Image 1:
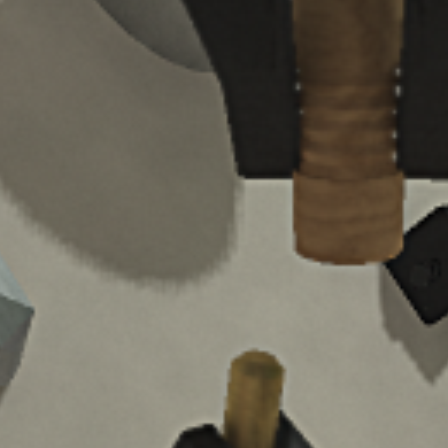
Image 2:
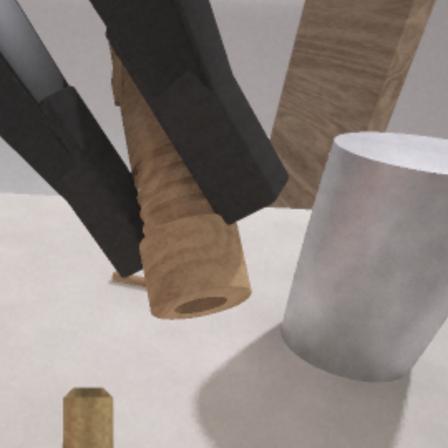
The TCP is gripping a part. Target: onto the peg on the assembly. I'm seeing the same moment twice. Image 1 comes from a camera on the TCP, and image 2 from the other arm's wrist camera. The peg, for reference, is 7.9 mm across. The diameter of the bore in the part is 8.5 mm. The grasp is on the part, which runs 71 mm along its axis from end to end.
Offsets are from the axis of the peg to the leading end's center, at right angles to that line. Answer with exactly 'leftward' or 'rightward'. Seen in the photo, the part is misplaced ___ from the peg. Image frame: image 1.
rightward
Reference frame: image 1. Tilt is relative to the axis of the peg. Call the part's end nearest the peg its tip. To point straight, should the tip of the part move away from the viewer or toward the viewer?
toward
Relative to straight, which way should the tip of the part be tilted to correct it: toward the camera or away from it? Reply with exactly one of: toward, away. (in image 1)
toward
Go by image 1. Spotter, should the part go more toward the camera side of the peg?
Yes
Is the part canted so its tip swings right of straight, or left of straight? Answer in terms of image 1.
Right
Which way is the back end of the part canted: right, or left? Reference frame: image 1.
It's canted left.
